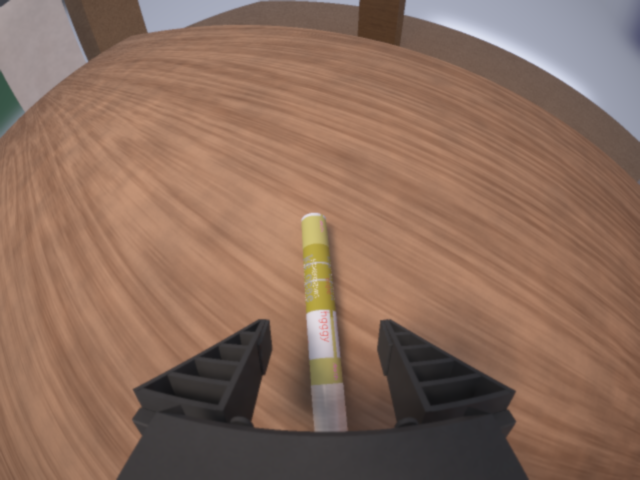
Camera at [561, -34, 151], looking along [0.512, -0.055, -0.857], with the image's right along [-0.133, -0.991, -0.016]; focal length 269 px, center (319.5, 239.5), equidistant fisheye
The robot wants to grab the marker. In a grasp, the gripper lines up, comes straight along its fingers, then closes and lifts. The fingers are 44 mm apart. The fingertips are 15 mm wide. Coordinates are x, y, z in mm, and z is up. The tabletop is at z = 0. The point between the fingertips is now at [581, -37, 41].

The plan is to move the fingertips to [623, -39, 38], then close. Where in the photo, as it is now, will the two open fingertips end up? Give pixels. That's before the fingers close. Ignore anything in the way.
[270, 249] and [362, 249]

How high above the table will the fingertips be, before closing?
38 mm

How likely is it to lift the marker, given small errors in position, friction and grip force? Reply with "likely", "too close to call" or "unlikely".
unlikely
